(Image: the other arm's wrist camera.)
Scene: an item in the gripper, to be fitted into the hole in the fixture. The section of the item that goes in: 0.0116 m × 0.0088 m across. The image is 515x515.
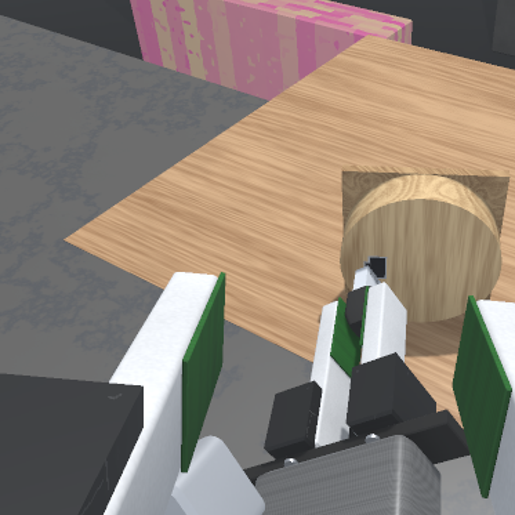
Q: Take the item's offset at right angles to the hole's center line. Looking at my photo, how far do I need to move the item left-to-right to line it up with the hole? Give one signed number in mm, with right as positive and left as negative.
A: +4 mm
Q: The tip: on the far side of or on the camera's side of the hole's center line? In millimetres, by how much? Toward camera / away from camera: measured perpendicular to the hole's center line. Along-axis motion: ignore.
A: 0 mm
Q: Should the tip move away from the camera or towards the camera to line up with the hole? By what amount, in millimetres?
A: 0 mm
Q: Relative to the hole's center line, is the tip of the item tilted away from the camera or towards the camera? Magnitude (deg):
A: 0 deg
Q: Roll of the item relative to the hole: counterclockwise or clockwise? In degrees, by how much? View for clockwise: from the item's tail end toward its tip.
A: Counterclockwise, 31 deg
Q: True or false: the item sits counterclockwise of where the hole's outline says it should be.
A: True.
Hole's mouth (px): [377, 267]
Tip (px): [368, 276]
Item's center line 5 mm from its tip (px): [367, 283]
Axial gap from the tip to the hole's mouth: 6 mm
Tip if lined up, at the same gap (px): [376, 276]
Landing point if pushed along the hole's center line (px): [369, 267]
